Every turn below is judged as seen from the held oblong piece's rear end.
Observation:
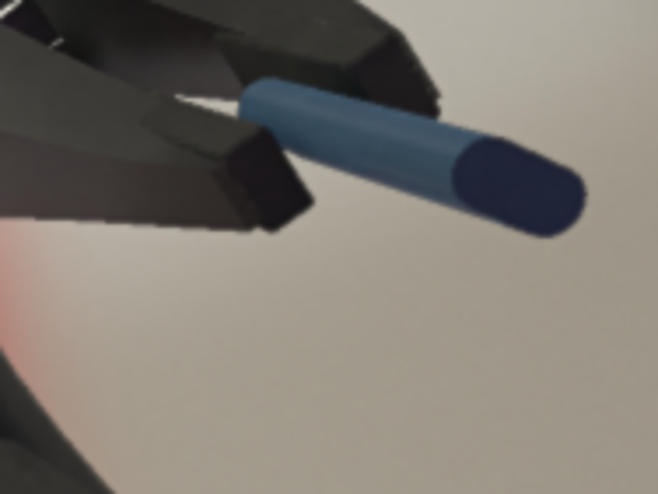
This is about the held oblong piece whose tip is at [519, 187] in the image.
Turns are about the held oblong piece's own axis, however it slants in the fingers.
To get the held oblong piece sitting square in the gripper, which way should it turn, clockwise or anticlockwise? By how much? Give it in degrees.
28.8 deg anticlockwise
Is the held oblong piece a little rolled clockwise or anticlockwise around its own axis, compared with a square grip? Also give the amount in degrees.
28.8 deg clockwise
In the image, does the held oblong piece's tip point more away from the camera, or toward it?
Toward
